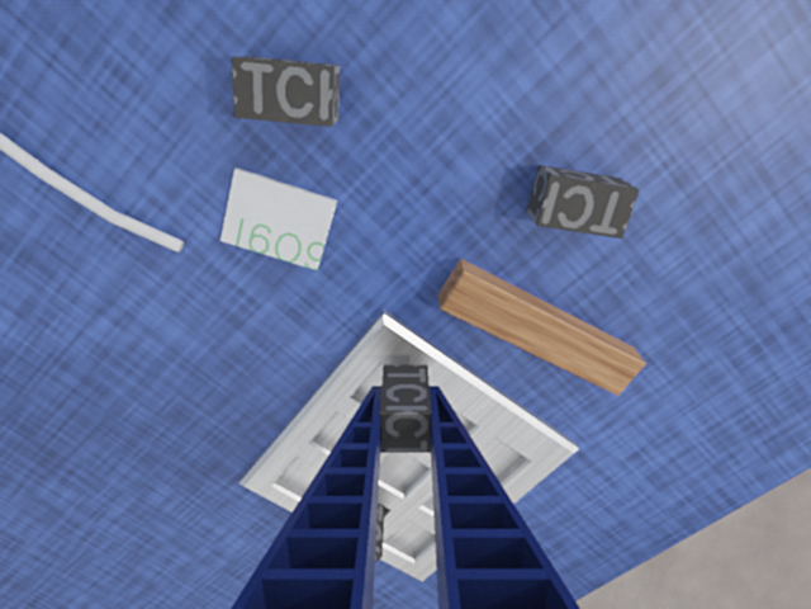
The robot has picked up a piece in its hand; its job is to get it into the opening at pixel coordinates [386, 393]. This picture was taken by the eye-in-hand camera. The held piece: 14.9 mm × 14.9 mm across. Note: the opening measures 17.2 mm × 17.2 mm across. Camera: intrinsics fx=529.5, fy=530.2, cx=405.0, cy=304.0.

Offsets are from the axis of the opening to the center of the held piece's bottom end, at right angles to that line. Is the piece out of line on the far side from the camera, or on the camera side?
On the camera side, 10.1 mm.

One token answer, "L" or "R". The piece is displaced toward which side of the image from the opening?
R
